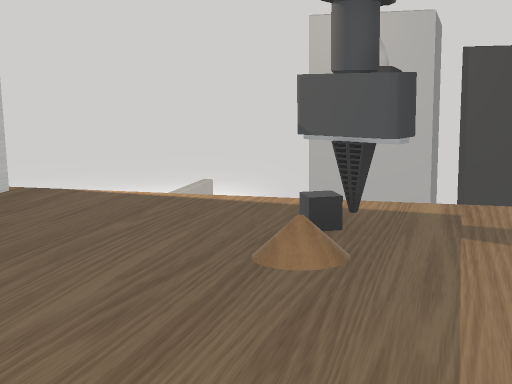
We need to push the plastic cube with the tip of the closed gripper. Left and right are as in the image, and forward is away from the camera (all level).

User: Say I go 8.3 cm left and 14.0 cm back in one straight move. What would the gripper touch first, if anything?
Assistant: The plastic cube
